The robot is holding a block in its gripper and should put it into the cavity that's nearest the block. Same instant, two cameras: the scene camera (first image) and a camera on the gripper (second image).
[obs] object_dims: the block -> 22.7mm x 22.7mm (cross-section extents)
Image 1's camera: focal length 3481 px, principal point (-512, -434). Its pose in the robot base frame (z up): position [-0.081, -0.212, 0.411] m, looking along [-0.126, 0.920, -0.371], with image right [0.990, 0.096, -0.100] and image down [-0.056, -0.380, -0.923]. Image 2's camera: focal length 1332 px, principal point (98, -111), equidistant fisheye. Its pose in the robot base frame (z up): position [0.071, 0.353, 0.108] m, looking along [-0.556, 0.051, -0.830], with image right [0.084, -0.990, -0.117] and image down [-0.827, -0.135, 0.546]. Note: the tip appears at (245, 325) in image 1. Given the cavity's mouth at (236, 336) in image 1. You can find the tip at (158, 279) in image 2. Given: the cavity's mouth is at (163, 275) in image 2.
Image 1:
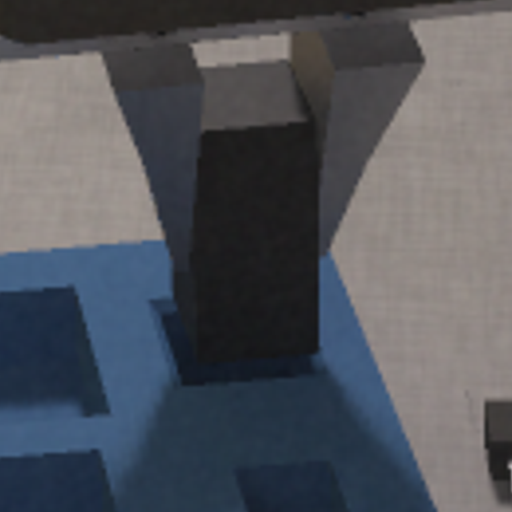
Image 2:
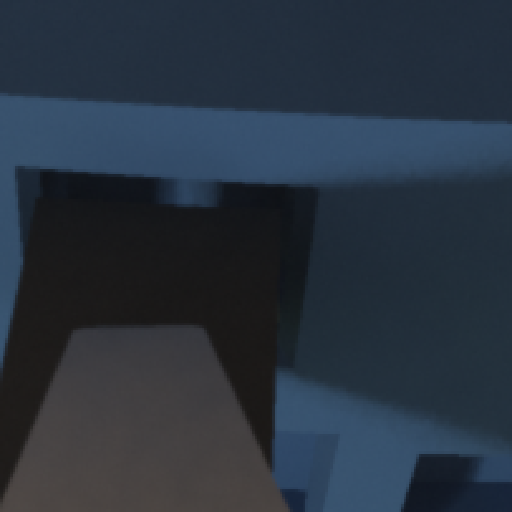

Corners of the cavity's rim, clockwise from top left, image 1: (158, 304), (287, 293), (316, 368), (183, 380)
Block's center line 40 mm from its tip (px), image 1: (241, 141)
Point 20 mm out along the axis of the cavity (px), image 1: (234, 245)
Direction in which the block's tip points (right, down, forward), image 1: [0.10, 0.92, 0.37]
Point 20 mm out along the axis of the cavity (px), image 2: (144, 440)
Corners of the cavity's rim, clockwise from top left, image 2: (36, 182), (296, 199), (276, 356), (47, 339)
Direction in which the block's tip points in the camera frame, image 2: [0.12, -0.54, 0.83]
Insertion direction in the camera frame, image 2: [0.12, -0.55, 0.83]
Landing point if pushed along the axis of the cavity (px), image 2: (160, 264)
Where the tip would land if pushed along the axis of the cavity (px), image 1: (245, 334)

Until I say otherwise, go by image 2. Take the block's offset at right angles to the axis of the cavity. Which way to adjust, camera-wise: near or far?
Far.

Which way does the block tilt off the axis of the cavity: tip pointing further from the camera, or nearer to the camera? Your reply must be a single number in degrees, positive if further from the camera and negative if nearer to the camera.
0.2

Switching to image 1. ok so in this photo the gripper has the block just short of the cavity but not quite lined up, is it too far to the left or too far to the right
too far to the right

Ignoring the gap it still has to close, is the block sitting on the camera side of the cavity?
No

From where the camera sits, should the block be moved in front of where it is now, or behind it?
in front
